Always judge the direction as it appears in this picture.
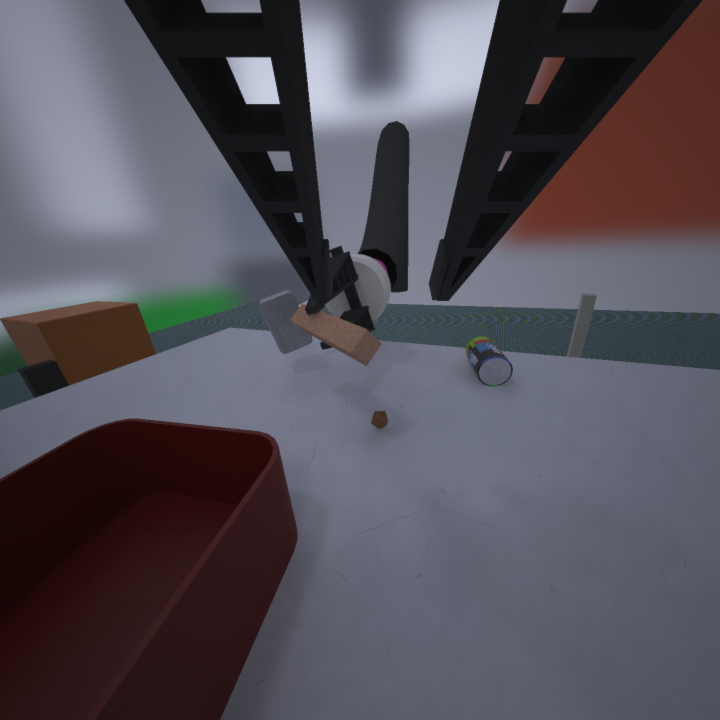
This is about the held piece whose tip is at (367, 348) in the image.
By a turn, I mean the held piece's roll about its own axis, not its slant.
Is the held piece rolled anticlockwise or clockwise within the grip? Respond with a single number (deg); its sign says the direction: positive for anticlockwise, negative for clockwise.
30
